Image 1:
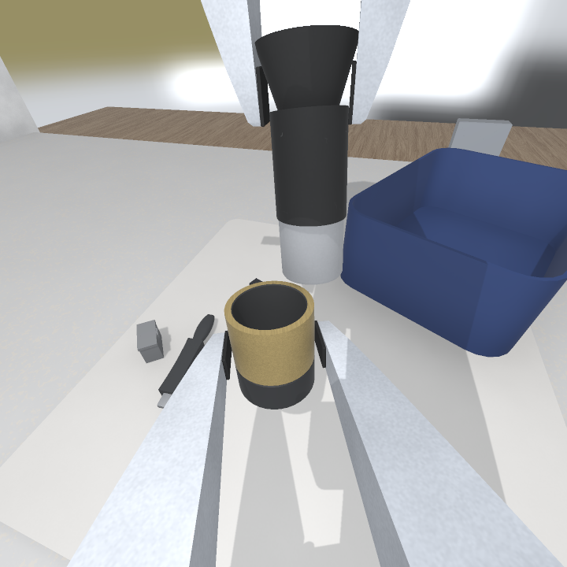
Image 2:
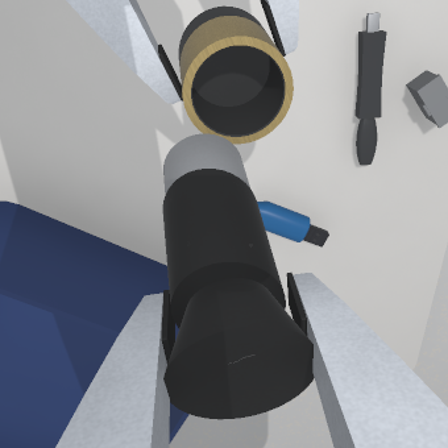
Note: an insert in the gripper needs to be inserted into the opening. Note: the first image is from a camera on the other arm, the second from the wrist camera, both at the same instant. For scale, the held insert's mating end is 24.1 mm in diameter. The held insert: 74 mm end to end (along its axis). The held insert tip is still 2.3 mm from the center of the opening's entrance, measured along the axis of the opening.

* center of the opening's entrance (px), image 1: (269, 304)
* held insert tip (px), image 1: (312, 271)
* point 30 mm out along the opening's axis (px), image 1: (260, 225)
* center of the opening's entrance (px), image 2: (238, 93)
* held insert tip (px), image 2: (202, 166)
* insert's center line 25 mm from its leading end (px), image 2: (212, 217)
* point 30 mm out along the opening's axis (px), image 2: (255, 138)
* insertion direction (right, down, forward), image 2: [-0.13, -0.55, 0.82]
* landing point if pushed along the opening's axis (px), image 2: (202, 162)
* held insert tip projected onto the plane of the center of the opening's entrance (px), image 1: (312, 276)
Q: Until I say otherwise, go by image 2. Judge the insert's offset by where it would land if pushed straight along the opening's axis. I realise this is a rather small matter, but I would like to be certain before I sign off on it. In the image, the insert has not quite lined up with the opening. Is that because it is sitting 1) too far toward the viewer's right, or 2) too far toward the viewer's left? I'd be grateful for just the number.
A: 2
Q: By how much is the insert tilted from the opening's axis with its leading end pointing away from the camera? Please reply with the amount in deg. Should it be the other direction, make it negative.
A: -5
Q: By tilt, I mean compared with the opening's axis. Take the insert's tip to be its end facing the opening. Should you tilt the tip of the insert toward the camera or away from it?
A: away
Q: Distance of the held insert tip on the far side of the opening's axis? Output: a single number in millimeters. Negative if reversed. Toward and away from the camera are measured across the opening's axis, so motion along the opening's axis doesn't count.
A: 19
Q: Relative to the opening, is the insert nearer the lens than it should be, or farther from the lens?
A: Farther
